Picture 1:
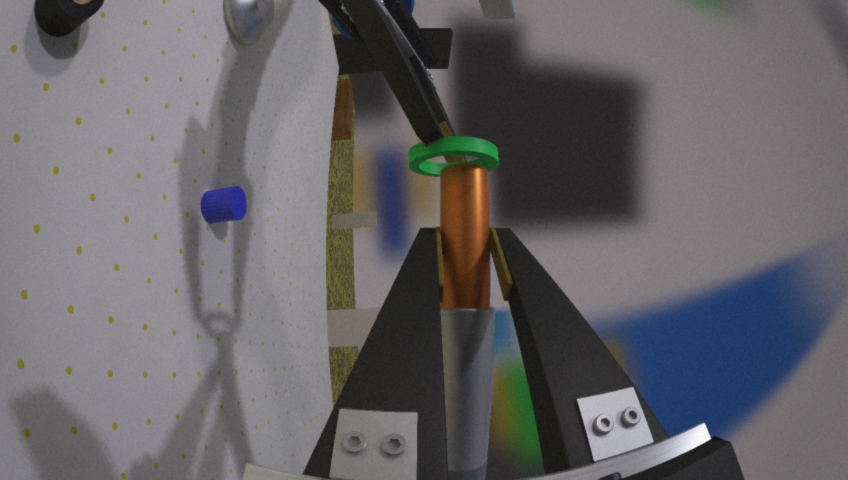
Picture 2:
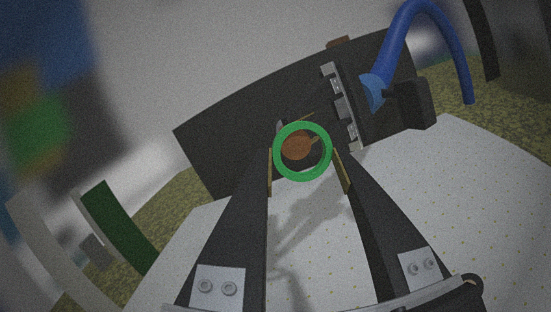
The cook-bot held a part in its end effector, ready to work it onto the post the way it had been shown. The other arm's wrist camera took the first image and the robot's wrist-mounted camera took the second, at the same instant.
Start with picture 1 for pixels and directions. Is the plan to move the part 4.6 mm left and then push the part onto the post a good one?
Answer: Not yet. That move goes the wrong way. Tilt the part's rear end 5.7° to the far side, pivoting on its leading end. Shift the part 4.6 mm right. Then push it straight on.
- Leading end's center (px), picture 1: (453, 166)
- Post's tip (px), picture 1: (464, 172)
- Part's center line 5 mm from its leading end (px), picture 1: (452, 155)
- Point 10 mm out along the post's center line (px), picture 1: (463, 152)
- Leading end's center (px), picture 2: (301, 150)
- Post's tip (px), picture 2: (295, 144)
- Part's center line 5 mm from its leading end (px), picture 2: (303, 152)
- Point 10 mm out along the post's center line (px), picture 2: (297, 147)
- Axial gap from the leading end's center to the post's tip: 2.1 mm
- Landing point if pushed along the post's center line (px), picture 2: (301, 150)
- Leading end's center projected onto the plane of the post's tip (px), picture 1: (453, 170)
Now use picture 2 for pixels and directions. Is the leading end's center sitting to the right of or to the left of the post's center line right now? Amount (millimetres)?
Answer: Right, 3.7 mm
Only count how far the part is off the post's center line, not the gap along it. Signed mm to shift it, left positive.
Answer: 3.7 mm
